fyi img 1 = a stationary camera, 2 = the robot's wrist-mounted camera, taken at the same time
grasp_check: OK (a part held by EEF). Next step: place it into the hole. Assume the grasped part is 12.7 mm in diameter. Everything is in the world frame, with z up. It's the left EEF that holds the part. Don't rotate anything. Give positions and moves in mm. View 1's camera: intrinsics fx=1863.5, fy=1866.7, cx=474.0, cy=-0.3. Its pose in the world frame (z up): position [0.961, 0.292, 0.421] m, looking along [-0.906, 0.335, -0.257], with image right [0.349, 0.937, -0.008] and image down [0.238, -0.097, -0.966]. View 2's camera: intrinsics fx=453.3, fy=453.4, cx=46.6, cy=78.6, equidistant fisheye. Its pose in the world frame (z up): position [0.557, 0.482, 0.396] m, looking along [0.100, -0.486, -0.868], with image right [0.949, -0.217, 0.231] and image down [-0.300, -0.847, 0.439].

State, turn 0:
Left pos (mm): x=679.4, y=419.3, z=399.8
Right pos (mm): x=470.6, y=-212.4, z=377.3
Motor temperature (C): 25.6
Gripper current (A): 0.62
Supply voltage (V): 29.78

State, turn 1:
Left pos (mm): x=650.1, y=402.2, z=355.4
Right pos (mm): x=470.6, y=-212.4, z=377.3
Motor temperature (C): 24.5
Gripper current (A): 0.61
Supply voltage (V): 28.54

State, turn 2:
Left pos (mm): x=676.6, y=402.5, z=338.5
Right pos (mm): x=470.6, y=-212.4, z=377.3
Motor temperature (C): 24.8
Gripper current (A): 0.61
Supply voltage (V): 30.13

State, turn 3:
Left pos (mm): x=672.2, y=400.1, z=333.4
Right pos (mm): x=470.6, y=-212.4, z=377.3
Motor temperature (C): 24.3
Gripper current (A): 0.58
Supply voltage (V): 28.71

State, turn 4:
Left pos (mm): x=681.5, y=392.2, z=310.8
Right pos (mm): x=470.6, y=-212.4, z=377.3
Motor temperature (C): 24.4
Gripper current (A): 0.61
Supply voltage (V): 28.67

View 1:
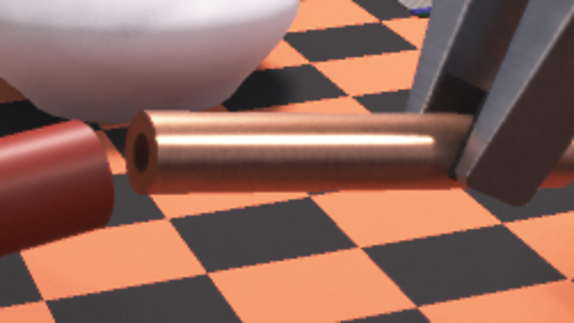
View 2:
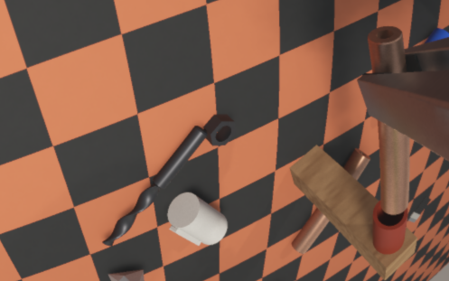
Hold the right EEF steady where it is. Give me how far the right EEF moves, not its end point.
x=0.0, y=0.0, z=0.0
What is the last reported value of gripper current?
0.61 A
